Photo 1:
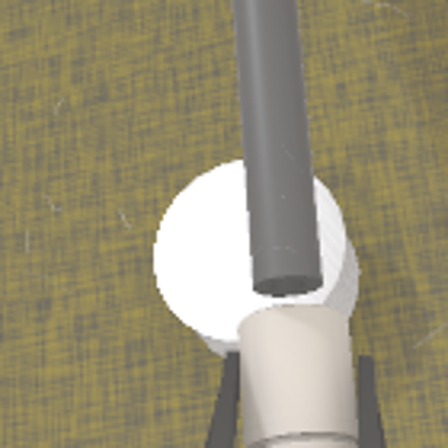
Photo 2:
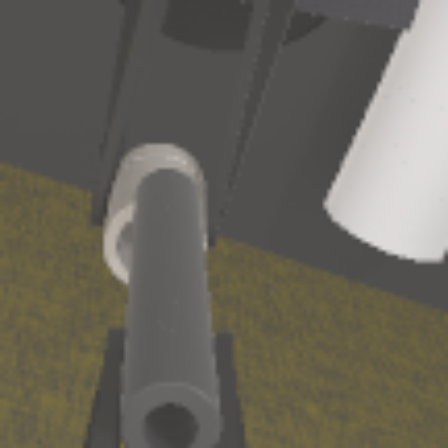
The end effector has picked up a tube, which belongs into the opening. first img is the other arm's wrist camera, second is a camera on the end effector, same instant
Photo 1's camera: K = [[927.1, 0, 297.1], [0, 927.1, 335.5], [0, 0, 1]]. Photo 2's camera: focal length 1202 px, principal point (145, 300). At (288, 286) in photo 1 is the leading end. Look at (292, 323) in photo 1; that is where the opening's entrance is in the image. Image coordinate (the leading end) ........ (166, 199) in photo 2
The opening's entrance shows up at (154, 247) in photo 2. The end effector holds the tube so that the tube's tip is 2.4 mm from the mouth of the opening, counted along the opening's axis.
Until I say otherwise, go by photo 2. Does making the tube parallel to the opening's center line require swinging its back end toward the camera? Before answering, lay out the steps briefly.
Leading end at (166, 199)
50 mm back along its center line: (168, 299)
If it were straight, that would be at (161, 330)
The difference has a component of 30.8 px toward the camera
At about 5.77 px/mm, that's 30.8 / 5.77 = 5.3 mm
Its back end leans asin(5.3 / 50) = 6° that way, so its leading end points away from the camera
So: no

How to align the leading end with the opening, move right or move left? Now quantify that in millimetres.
1.9 mm left

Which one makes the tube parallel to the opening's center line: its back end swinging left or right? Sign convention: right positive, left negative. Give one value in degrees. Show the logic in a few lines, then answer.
Leading end at (166, 199)
50 mm back along its center line: (168, 299)
If it were straight, that would be at (161, 330)
The difference has a component of 5.3 px right
At about 6.67 px/mm, that's 5.3 / 6.67 = 0.8 mm
Its back end leans asin(0.8 / 50) = 1° that way, so its leading end points left
So: -1

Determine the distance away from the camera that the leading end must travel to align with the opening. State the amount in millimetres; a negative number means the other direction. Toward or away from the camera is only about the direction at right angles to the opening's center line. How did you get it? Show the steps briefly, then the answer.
Photo 2: leading end at (166, 199), opening at (154, 247)
Photo 1: leading end at (288, 286), opening at (292, 323)
Let g be the gap along the axis, d the offset away from photo 2's camera, and s the offset to the right in photo 2
s ≈ 1.9 mm
In photo 2 it looks -9.3 mm out along the axis: 0.44 g + 0.9 d - 0.01 s = -9.3
In photo 1 it looks 6.4 mm out along the axis: 0.93 g - 0.36 d + 0.05 s = 6.4
Solving: g = 2.3 mm, d = -11.5 mm
So: 11.5
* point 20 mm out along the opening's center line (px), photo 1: (284, 225)
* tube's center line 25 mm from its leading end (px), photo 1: (277, 152)
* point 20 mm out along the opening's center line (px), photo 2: (151, 295)
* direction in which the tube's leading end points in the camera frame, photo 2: [0.01, -0.38, 0.92]
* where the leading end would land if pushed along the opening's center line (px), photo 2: (167, 194)
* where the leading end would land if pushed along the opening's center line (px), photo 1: (289, 299)
